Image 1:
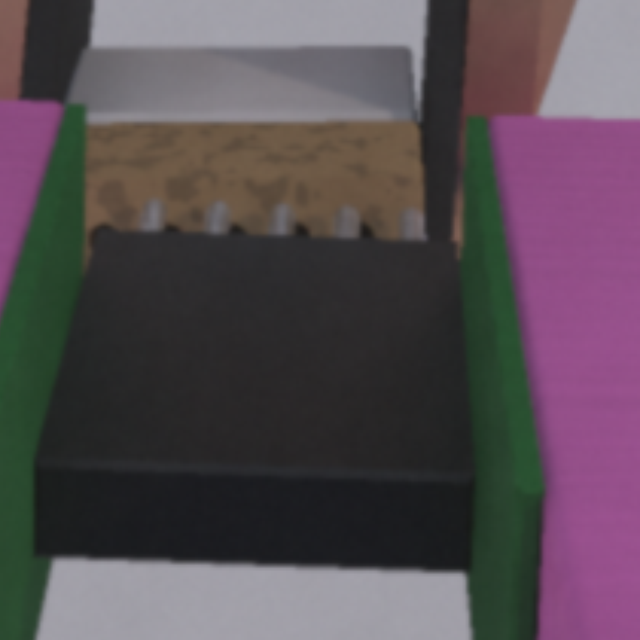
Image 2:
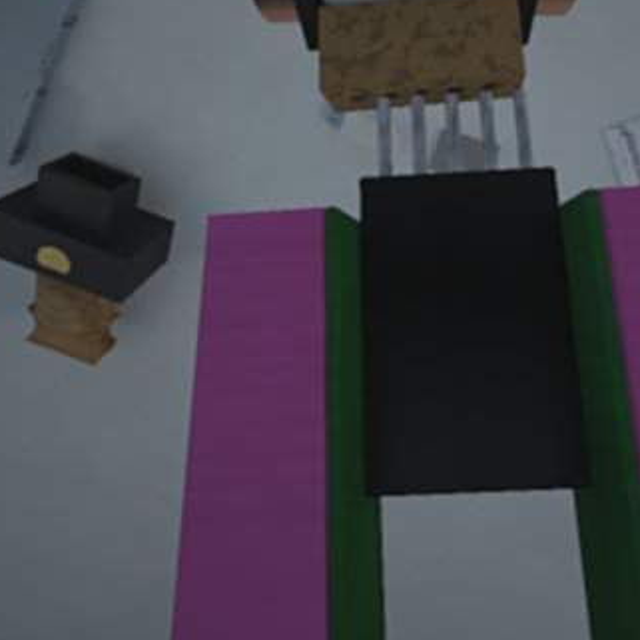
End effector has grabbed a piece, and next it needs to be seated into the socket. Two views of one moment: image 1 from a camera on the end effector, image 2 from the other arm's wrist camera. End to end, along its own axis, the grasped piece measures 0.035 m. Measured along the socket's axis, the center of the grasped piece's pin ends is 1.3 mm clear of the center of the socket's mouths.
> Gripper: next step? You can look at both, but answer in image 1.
Turn the piece 2° counterclockwise, as seen from its back end. Move the piece 0.27 cm left and 0.22 cm away from the camera. Then guide it straight in.
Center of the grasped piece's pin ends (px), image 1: [282, 215]
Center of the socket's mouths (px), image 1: [231, 240]
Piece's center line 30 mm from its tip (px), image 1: [258, 461]
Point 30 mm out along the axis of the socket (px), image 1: [203, 491]
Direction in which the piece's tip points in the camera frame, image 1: [0.02, -0.15, 0.99]
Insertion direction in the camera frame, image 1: [0.00, -0.15, 0.99]
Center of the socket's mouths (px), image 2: [423, 93]
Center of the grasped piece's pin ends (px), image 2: [451, 95]
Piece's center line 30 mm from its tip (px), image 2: [471, 414]
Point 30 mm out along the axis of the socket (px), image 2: [443, 395]
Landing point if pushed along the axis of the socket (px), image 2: [450, 84]
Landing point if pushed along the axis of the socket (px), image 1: [283, 207]
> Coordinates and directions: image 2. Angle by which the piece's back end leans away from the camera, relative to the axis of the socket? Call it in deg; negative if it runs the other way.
0
